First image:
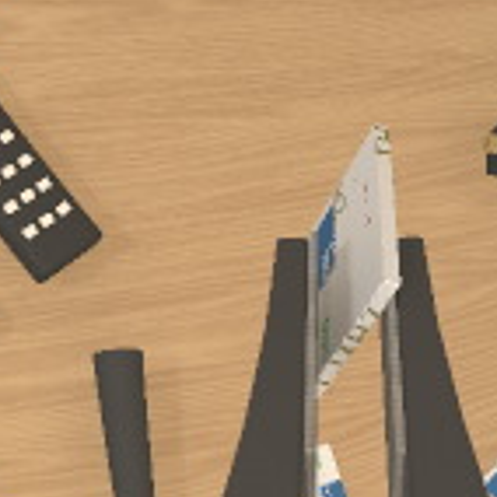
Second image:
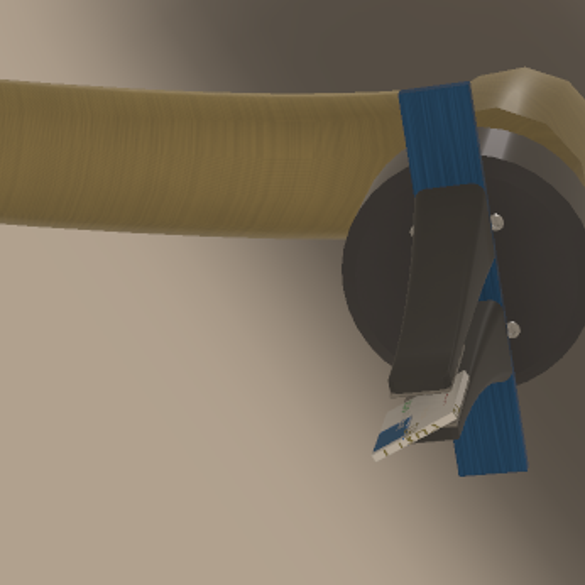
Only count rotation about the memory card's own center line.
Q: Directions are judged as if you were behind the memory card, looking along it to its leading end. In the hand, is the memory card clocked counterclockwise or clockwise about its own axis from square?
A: clockwise

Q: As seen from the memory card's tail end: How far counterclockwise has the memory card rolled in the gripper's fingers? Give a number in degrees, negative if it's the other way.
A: -23.8

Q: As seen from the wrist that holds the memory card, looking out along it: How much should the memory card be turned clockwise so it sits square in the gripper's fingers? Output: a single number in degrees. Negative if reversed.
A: -23.8
